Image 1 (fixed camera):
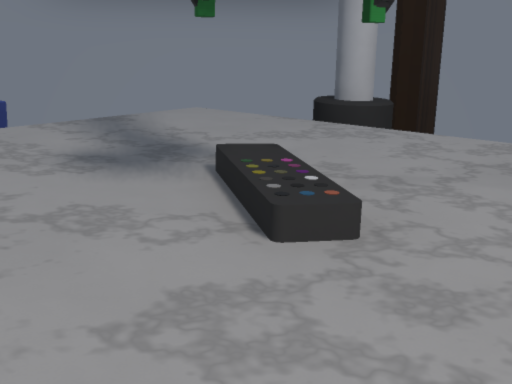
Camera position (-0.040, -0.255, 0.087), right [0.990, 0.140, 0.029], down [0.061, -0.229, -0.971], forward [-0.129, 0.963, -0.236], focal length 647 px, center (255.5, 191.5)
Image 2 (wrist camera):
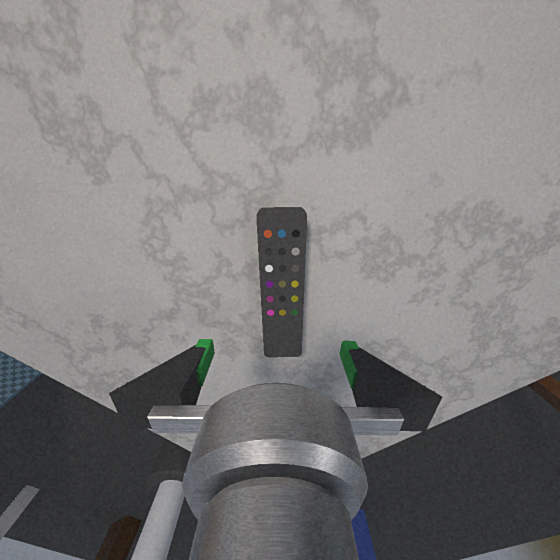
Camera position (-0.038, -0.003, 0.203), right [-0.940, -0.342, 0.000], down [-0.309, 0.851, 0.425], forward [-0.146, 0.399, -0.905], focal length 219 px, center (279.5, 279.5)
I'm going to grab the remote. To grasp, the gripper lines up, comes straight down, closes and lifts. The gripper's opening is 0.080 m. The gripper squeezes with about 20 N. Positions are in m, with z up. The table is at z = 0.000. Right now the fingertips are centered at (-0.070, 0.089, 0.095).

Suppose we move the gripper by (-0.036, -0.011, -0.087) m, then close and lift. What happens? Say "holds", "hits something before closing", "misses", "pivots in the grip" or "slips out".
hits something before closing
